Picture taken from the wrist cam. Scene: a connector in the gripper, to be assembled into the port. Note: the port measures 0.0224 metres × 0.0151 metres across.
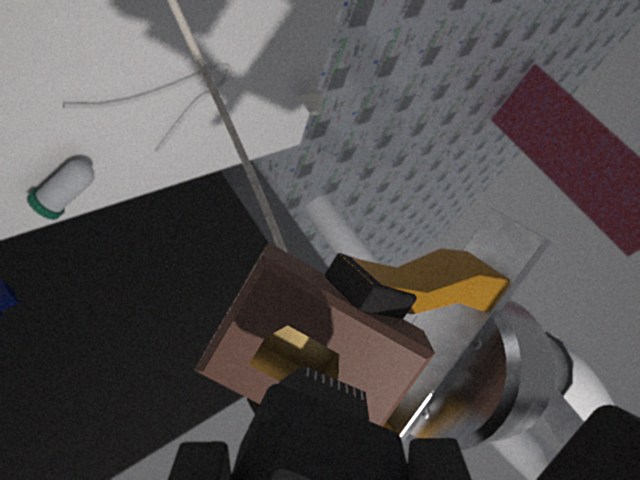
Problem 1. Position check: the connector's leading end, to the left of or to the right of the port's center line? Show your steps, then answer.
Leading end at x=321, y=403, port at x=299, y=362
Gap along the axis ≈ 16.3 mm
Pushed straight in, it lands at x=321, y=367
Its miss has a component of 22.5 px right
Scale that way ≈ 3.79 px/mm
Offset = 22.5 / 3.79 = 5.9 mm
Answer: right
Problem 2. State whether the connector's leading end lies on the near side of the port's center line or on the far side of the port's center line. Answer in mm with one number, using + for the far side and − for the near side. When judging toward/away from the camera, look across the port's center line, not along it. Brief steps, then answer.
Leading end at x=321, y=403, port at x=299, y=362
Gap along the axis ≈ 16.3 mm
Pushed straight in, it lands at x=321, y=367
Its miss has a component of 3.6 px to the far side
Scale that way ≈ 3.43 px/mm
Offset = 3.6 / 3.43 = 1.0 mm
Answer: 1.0
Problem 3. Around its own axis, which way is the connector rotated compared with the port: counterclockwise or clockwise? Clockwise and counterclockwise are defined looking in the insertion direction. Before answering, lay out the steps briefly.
Across its leading end, its midline runs from x=277, y=385 to x=364, y=422
Matched to the port, that would run from x=279, y=381 to x=362, y=425
So it's rolled about 6° counterclockwise
Answer: counterclockwise
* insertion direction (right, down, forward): [0.01, -0.23, 0.97]
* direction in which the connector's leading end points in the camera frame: [0.02, -0.24, 0.97]
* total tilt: 1°
